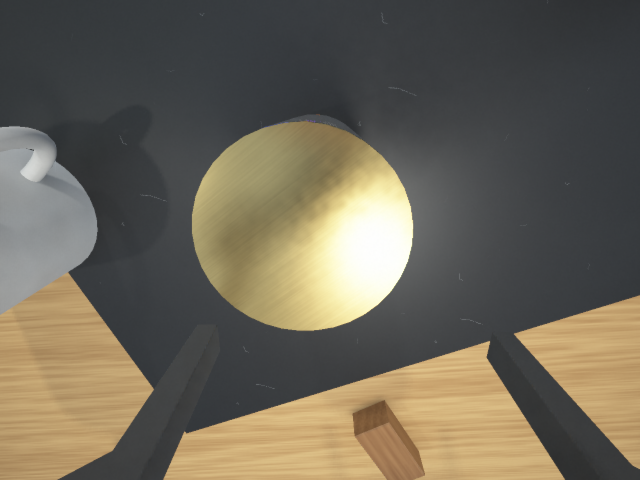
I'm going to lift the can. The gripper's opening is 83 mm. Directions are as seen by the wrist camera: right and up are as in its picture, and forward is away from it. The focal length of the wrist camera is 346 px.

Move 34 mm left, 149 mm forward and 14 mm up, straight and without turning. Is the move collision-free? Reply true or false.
false
